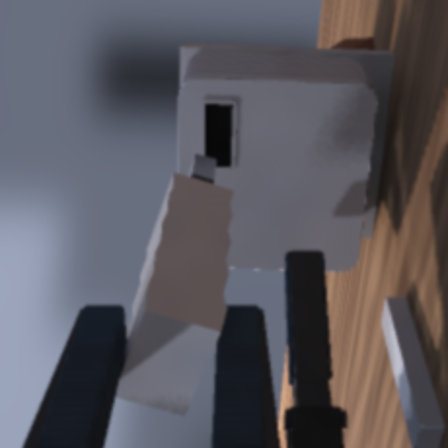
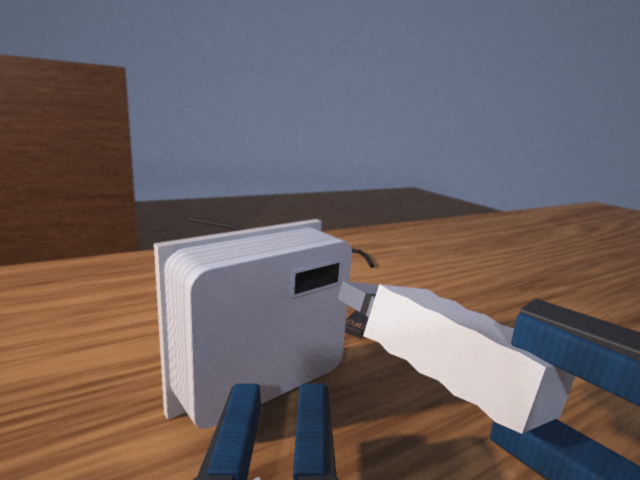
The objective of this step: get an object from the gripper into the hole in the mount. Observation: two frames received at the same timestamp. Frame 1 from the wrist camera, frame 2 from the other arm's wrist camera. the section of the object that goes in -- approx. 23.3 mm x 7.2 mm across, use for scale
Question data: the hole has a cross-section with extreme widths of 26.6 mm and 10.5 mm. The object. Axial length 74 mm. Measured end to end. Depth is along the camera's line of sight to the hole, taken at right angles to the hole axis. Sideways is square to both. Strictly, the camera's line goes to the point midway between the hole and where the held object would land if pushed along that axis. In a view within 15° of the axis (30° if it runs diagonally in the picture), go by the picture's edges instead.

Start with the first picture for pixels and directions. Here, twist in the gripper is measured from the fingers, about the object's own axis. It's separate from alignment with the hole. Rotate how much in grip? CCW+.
+19.0°

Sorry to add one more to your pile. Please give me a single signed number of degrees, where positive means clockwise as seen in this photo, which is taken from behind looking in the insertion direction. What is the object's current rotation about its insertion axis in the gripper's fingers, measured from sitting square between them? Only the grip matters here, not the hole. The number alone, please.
19.0

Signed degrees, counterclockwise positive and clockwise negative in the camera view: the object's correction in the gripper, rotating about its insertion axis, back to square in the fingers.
19.0°

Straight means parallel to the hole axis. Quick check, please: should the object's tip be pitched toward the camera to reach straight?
No

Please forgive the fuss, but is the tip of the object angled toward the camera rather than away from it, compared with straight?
Yes

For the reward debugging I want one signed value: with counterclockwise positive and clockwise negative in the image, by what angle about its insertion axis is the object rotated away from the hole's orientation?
-16.7°

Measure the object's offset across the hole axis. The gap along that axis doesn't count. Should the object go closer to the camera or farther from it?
Closer

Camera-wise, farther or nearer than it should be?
Farther

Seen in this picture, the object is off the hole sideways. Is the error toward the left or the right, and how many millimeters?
Toward the left, 5.9 mm

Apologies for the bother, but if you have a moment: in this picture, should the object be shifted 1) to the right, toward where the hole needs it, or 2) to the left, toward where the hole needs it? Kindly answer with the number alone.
1
